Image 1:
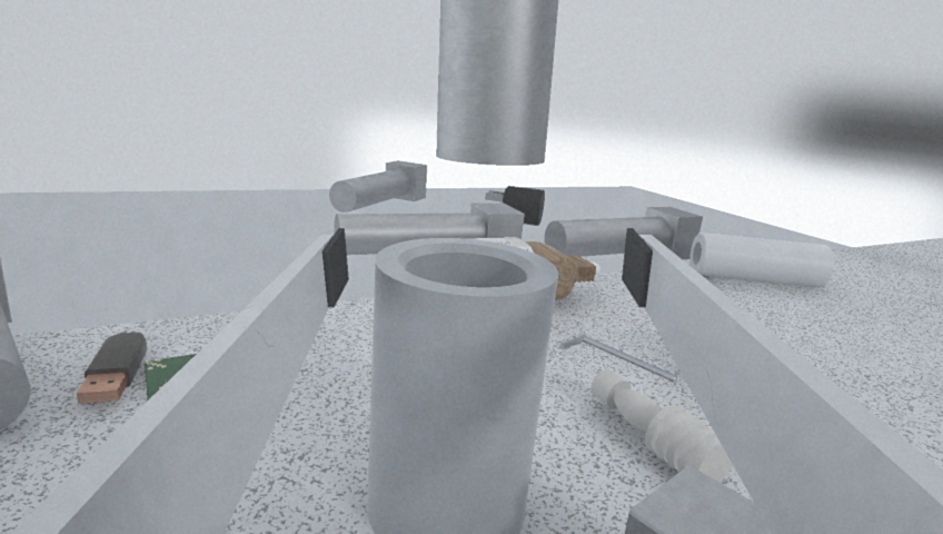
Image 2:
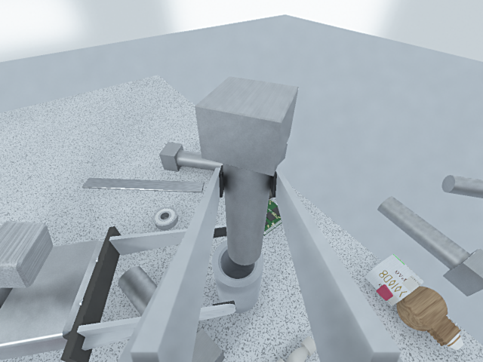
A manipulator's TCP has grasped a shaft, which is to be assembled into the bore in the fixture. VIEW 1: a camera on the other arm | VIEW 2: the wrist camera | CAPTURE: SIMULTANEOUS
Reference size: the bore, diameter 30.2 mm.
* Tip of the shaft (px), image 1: (490, 158)
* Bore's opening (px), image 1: (467, 262)
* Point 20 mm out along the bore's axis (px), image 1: (474, 182)
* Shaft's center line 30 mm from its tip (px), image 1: (498, 24)
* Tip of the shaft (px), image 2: (244, 249)
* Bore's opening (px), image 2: (237, 260)
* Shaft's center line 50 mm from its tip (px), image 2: (246, 207)
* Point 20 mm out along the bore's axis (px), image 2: (237, 249)
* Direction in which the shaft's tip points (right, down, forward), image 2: [-0.01, 0.72, 0.69]
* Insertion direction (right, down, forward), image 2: [0.00, 0.70, 0.72]
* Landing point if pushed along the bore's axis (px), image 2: (244, 263)
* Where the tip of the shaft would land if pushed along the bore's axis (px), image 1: (480, 257)

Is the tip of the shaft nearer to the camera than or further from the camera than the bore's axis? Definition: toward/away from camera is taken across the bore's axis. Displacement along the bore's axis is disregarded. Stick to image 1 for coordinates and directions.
Further

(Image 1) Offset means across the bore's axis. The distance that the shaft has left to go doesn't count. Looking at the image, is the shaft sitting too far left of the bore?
No

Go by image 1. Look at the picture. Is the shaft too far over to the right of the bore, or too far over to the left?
right

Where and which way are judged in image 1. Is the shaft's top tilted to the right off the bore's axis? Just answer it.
No

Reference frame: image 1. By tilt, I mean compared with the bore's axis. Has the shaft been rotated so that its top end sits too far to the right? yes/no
no
